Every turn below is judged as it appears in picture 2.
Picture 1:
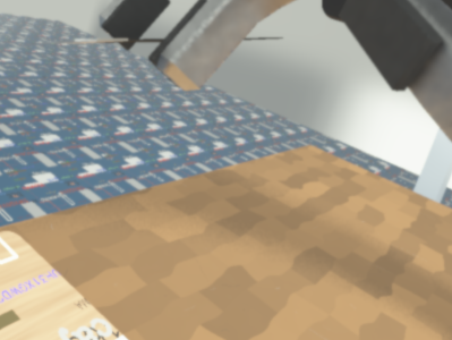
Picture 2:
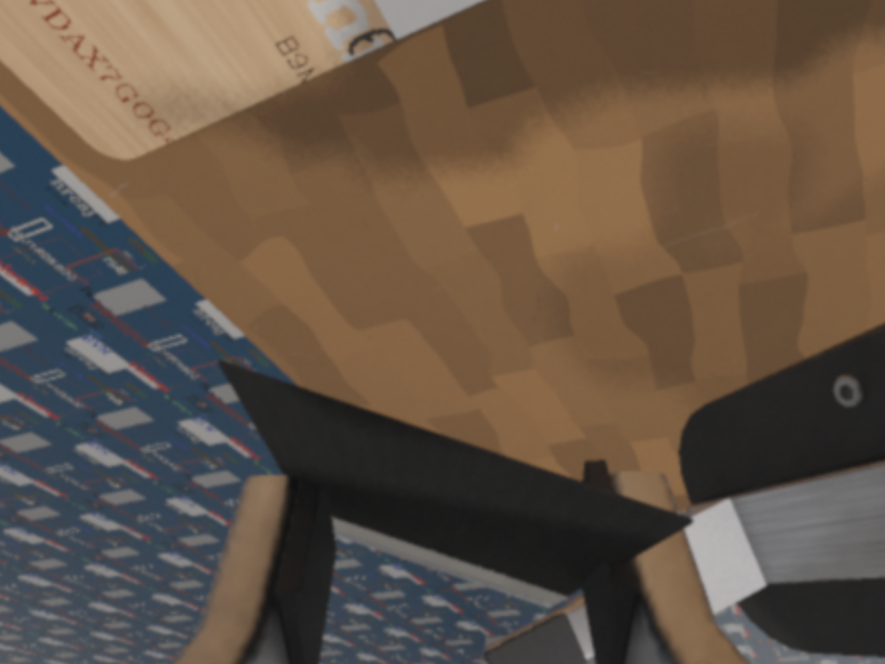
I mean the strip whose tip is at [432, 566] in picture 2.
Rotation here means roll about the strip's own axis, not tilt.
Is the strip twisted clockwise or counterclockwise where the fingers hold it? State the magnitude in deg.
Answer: 19° clockwise
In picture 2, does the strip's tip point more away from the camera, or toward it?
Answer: away
